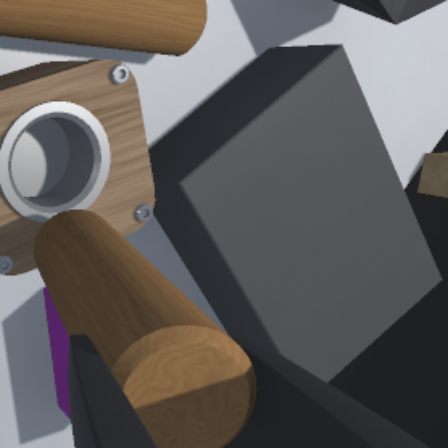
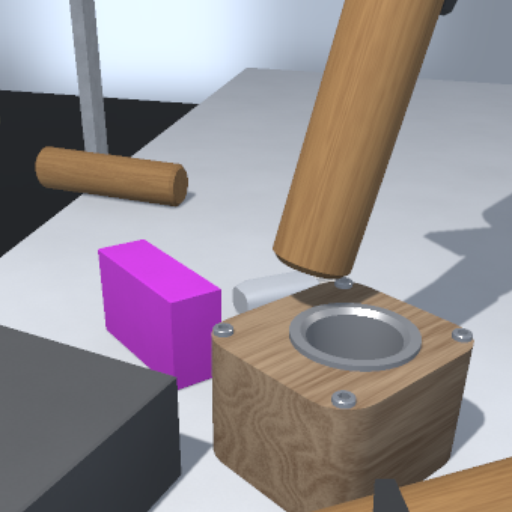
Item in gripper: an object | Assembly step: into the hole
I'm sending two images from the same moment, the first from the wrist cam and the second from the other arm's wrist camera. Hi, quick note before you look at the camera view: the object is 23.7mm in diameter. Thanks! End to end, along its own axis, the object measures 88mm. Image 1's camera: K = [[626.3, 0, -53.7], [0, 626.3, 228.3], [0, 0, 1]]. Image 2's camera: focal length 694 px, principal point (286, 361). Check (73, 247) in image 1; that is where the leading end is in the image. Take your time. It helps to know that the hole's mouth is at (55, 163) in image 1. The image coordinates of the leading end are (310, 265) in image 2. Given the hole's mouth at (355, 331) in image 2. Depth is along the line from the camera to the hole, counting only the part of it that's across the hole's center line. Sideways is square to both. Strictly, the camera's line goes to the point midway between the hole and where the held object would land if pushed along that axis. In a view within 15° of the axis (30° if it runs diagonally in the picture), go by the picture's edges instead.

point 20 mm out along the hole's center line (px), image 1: (88, 173)
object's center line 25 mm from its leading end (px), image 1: (92, 274)
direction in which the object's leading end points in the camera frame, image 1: [0.00, -0.24, 0.97]
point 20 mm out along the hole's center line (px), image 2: (362, 263)
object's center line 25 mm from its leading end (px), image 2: (336, 181)
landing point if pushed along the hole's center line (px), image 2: (307, 299)
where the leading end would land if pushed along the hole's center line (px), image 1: (57, 238)

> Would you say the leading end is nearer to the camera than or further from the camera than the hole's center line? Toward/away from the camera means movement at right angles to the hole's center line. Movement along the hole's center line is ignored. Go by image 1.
further

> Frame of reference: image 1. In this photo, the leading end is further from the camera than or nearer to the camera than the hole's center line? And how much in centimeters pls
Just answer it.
further, 1.11 cm

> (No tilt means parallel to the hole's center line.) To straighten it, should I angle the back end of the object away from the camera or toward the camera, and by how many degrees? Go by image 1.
Away from the camera, 15 degrees

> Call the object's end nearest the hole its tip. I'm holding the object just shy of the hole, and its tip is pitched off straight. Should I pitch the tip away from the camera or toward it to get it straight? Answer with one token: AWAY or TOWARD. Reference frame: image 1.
TOWARD

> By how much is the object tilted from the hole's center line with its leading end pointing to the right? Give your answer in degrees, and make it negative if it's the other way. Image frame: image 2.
-13
